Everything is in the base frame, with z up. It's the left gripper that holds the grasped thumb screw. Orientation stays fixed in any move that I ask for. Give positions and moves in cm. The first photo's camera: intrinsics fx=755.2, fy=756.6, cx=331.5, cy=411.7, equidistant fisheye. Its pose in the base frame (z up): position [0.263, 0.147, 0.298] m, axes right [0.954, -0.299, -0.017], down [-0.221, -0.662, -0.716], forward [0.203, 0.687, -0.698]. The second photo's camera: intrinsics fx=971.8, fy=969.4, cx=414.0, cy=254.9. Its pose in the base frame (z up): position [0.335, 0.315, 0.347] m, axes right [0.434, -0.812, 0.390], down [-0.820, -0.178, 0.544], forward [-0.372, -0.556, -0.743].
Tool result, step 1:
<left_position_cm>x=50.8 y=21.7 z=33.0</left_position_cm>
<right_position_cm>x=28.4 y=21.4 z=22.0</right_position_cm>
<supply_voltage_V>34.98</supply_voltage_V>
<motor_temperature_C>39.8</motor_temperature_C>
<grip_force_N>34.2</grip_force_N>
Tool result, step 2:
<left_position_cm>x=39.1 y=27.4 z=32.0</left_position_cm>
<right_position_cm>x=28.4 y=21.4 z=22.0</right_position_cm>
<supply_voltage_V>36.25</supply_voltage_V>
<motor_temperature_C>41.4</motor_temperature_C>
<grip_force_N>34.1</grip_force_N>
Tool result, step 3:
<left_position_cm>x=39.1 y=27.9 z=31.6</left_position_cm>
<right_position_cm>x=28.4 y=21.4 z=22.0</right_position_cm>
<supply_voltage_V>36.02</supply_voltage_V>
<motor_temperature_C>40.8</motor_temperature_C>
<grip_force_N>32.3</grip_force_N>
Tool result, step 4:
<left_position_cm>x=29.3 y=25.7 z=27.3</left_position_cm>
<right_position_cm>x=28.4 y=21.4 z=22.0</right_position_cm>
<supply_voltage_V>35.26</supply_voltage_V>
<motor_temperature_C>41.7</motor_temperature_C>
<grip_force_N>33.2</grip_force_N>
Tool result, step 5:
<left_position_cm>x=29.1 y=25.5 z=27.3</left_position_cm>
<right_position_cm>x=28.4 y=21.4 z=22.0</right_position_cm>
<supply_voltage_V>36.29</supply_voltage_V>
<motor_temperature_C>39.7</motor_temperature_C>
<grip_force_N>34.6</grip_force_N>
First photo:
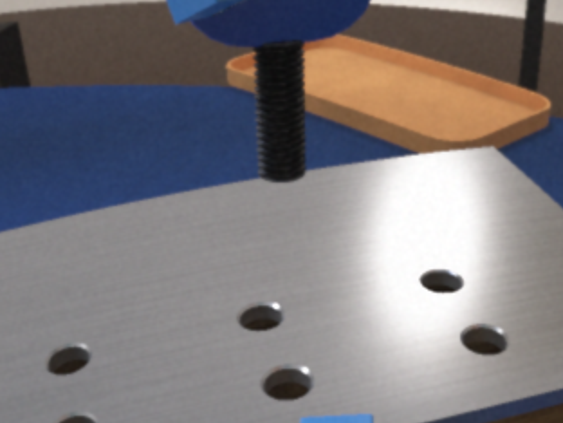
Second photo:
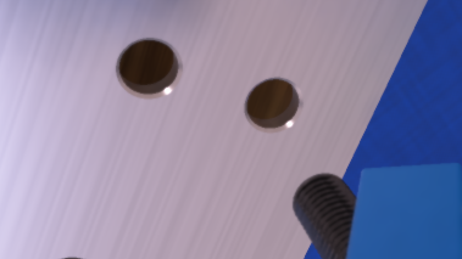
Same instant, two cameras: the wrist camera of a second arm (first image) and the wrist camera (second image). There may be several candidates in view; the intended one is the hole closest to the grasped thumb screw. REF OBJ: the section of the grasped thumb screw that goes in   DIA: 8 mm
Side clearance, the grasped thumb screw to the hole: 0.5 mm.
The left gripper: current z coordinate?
27.3

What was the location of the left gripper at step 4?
x=29.3 y=25.7 z=27.3
